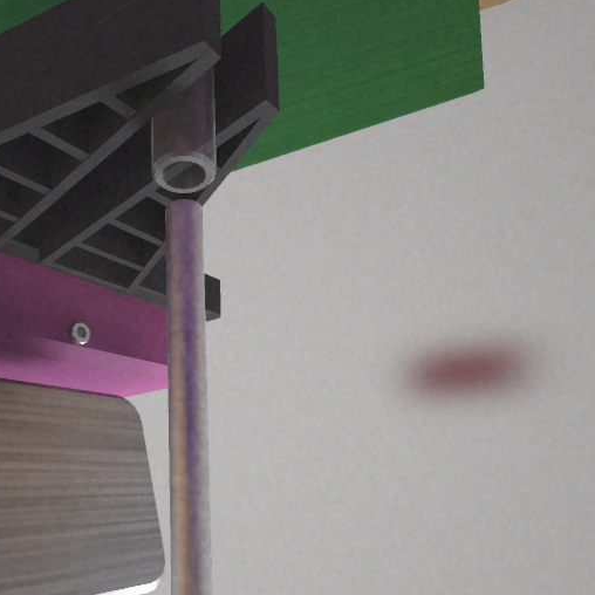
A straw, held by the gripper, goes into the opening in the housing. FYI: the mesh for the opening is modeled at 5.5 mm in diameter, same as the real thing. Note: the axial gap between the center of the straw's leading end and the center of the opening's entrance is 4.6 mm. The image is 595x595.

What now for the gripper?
It's lined up and straight, so push it straight in.
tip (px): (183, 210)
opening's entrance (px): (183, 175)
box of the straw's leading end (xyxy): [165, 199, 202, 220]
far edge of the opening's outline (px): (184, 189)
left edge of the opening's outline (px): (161, 176)
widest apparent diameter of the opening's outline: 44 px
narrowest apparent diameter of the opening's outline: 28 px
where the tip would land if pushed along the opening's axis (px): (183, 176)
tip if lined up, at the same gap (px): (184, 209)
